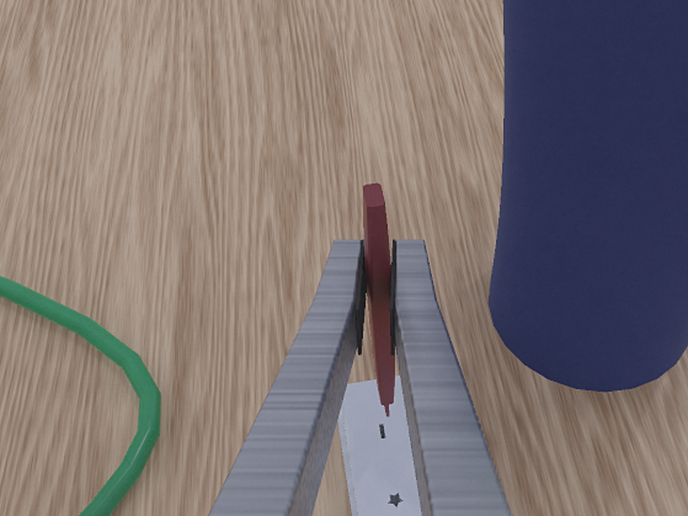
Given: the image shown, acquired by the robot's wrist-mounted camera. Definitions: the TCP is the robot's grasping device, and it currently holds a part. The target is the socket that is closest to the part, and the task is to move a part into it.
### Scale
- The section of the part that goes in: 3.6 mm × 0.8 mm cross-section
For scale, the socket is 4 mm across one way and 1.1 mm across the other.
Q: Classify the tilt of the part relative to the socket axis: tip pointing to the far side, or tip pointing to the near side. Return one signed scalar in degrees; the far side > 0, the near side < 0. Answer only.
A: 0.0

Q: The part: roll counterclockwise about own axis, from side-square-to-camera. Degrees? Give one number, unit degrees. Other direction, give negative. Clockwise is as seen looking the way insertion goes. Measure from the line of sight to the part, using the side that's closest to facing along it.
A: 7.0

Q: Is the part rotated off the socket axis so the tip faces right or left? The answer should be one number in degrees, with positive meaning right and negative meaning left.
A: 0.0

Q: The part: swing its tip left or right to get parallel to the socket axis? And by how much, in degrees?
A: 0.0°

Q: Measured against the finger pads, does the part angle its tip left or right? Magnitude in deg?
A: 0.0°

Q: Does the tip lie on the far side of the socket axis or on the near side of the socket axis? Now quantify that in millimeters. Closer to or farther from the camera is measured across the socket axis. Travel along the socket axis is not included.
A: Near side, 0.2 mm

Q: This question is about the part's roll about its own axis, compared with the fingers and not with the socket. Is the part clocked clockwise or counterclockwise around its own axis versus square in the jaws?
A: Counterclockwise

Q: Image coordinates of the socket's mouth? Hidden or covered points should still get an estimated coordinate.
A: [382, 431]

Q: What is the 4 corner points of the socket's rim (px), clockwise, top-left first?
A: [378, 424], [383, 423], [385, 437], [381, 438]

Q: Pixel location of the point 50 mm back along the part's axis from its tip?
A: [379, 283]

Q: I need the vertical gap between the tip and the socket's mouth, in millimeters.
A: 10.8 mm

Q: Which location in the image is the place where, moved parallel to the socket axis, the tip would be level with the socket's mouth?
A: [387, 431]

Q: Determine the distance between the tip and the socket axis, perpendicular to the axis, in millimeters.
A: 1.4 mm
